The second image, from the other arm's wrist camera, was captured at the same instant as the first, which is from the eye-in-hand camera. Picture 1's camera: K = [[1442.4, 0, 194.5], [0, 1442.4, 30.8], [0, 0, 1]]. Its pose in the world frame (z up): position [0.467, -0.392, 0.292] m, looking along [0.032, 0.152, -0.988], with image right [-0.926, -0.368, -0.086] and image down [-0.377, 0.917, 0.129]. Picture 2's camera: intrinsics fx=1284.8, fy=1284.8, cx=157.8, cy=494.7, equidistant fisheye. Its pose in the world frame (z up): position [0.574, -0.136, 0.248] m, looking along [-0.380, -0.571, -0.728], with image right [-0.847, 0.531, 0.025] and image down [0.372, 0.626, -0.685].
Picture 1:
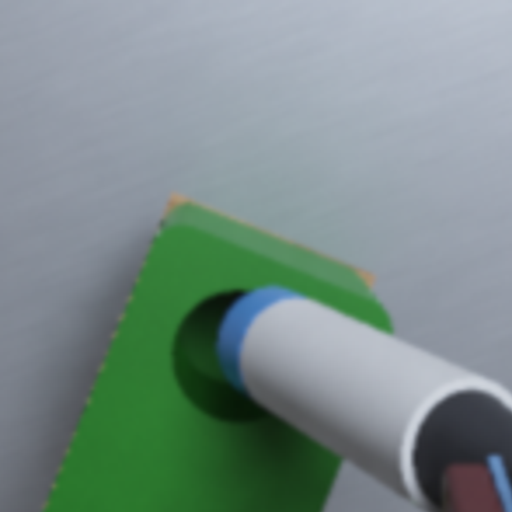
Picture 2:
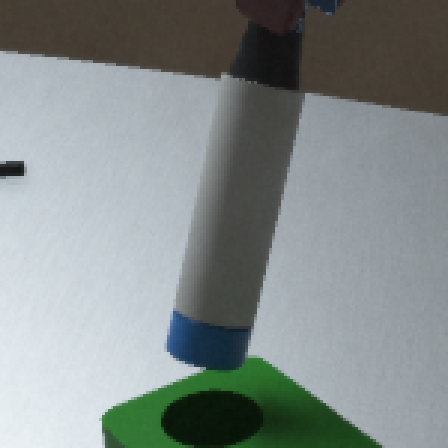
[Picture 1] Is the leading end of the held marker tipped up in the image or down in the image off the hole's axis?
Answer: up
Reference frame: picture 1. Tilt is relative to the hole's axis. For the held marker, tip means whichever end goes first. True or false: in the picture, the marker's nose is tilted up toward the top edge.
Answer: True
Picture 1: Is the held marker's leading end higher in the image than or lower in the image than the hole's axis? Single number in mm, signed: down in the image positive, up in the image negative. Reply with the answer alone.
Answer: -5
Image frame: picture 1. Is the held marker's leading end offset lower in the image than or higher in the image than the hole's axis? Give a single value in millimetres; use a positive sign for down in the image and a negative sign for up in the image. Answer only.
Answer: -5
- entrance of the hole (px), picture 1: (237, 356)
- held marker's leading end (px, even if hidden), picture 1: (266, 341)
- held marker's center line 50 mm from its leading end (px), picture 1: (414, 422)
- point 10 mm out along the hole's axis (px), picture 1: (238, 367)
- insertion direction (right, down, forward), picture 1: [0.02, 0.04, 1.00]
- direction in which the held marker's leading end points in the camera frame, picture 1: [-0.35, -0.02, 0.94]
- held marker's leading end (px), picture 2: (204, 359)
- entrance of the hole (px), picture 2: (212, 418)
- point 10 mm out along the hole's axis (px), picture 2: (210, 381)
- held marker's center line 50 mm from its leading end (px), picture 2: (251, 141)
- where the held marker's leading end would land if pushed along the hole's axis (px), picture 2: (206, 402)
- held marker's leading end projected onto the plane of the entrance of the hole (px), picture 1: (264, 329)
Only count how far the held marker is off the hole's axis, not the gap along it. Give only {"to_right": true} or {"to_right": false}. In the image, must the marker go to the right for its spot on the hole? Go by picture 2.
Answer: {"to_right": true}
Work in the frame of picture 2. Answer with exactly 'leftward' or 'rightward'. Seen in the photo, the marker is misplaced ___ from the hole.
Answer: leftward
